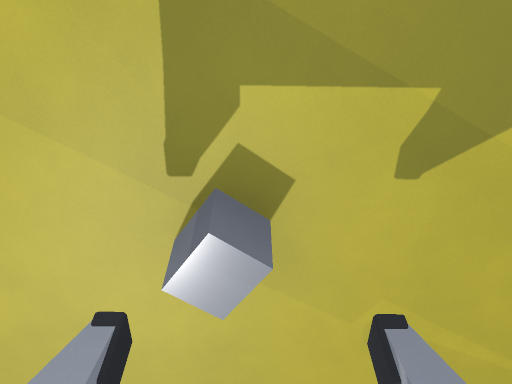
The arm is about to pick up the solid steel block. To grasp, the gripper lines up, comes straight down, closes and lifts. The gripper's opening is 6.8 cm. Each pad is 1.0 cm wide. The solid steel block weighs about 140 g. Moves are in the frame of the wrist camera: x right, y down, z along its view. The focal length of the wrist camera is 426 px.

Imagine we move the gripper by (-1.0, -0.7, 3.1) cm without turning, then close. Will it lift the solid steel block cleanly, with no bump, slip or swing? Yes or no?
Yes
